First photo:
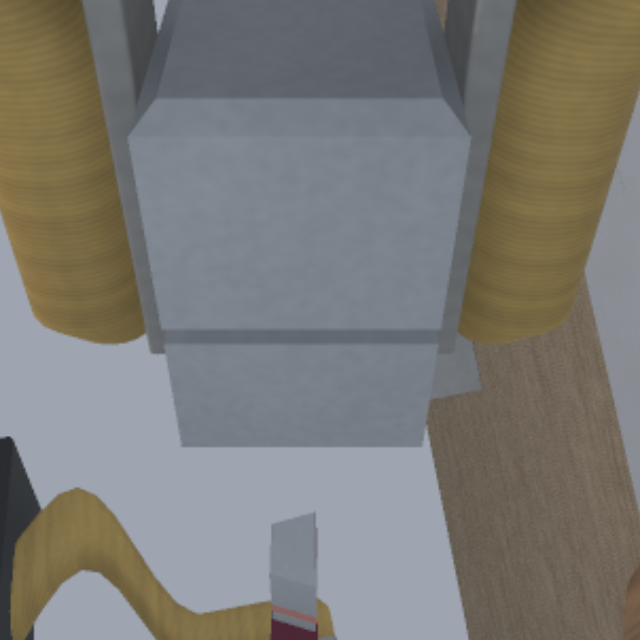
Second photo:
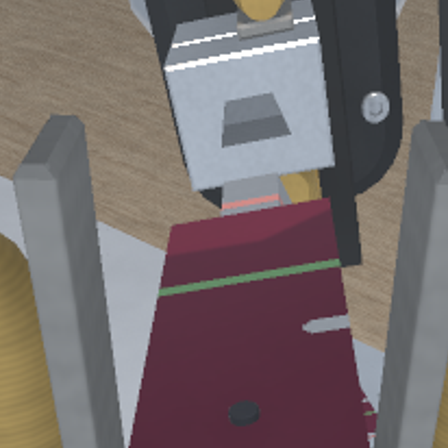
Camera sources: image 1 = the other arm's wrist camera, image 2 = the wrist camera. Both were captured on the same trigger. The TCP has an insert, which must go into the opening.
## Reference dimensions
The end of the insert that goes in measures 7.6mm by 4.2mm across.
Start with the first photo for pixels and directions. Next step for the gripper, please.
Move the insert 1 mm right and 1 mm farther from the camera. Then slide it straight in.

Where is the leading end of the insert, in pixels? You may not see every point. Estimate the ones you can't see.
(293, 548)

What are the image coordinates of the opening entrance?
(302, 337)

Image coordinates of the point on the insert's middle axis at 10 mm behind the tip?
(294, 598)

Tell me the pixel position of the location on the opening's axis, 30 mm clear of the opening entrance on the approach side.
(304, 553)

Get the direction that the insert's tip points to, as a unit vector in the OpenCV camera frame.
[0.00, -0.75, -0.66]

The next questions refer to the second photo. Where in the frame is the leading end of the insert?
(254, 198)

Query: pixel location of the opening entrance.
(252, 119)

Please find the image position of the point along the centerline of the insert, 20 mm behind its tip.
(253, 297)

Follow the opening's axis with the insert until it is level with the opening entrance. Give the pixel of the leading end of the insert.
(255, 109)

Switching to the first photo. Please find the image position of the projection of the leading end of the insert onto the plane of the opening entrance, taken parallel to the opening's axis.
(288, 343)
